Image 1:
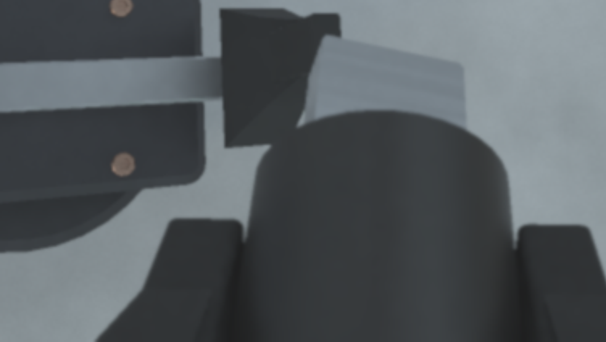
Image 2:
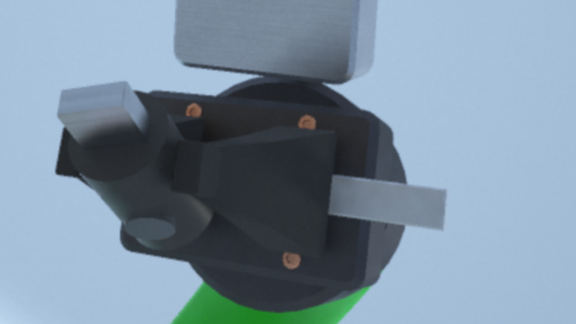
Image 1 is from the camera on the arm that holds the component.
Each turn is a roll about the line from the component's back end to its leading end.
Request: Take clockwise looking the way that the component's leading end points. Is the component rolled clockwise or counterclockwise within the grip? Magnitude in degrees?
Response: 15 degrees clockwise

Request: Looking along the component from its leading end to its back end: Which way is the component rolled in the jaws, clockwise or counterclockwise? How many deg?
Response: 15 degrees counterclockwise

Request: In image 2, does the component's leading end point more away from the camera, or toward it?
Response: toward

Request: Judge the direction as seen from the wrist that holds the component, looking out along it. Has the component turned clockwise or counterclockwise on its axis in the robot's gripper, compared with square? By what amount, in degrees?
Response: 15 degrees clockwise

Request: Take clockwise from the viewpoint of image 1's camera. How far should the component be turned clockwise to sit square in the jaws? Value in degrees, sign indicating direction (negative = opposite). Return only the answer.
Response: -15
